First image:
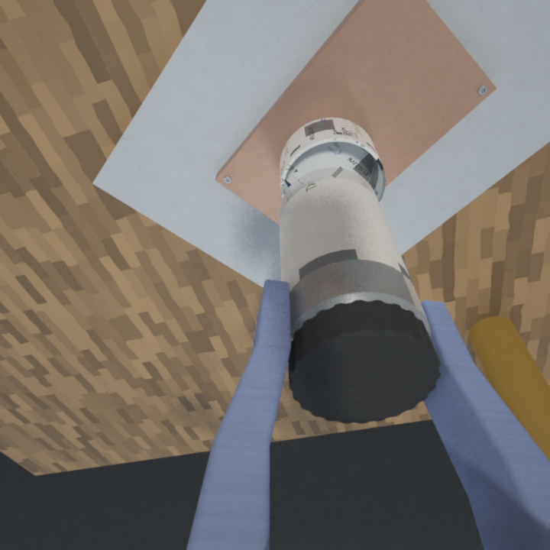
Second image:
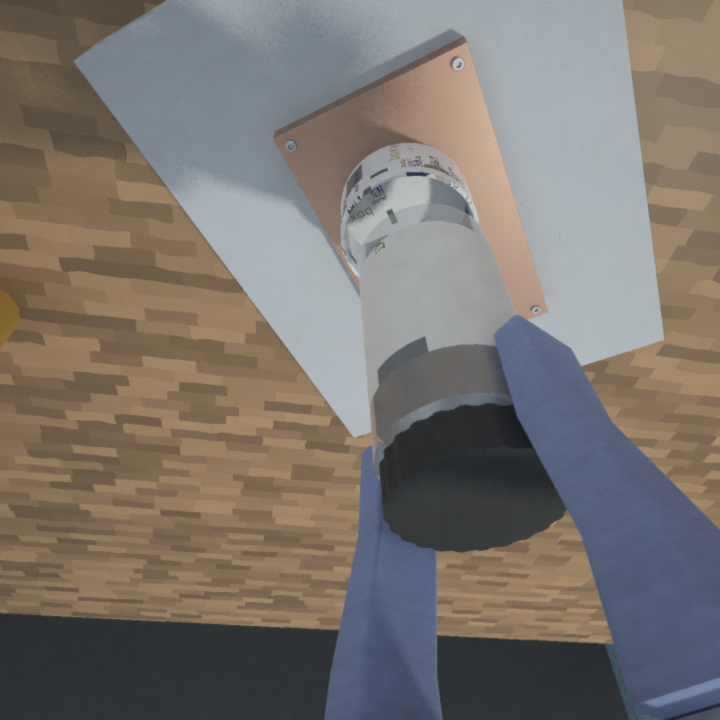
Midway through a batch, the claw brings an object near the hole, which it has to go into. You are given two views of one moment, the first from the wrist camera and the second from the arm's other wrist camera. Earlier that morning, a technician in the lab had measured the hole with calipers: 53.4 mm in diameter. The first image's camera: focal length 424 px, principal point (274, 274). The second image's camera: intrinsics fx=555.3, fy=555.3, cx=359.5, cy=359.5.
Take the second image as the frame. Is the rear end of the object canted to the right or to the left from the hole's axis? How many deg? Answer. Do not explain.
right, 1°

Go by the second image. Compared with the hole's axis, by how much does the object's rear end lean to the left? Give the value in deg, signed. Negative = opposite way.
-1

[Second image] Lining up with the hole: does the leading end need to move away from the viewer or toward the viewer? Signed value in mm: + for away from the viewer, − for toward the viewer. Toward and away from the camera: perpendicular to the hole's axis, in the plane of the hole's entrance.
3.7

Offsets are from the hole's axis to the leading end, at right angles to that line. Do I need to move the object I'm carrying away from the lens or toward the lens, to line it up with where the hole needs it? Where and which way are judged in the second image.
I need to move it away from the lens.

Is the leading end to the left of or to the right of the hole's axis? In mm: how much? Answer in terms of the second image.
right, 3.5 mm

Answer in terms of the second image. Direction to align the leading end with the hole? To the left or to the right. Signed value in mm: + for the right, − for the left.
-3.5

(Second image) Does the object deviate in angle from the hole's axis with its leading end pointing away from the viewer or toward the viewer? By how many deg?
toward, 2°

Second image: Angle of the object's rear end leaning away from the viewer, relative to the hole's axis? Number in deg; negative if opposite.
2
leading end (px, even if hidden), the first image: (327, 211)
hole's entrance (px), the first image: (332, 189)
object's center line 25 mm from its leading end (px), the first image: (333, 239)
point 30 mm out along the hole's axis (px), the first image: (339, 219)
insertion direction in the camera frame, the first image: [0.00, -0.65, 0.76]
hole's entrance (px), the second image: (409, 239)
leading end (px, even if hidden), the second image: (422, 260)
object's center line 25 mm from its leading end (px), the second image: (432, 302)
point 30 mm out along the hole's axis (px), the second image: (416, 281)
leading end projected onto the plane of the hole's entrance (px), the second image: (417, 229)
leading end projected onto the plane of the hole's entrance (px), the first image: (323, 188)

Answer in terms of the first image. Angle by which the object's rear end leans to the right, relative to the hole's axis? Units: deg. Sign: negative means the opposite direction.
1
